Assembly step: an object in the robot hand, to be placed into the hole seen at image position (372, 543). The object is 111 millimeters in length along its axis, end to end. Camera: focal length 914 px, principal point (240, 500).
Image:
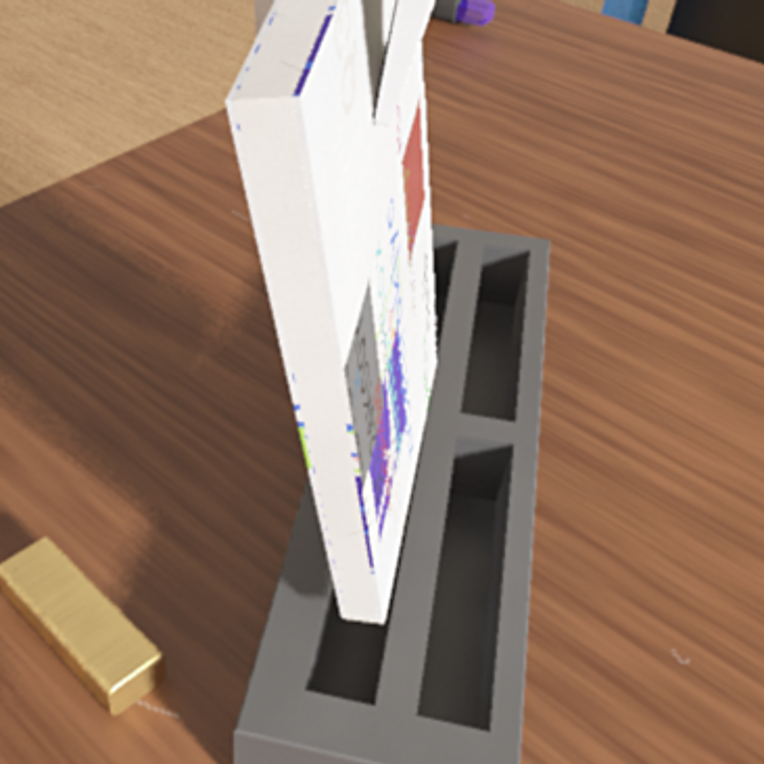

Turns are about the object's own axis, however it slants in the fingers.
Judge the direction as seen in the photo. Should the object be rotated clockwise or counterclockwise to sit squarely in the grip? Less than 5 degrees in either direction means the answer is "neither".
neither

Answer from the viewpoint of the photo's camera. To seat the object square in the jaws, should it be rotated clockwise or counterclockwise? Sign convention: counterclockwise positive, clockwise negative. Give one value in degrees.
-3.0
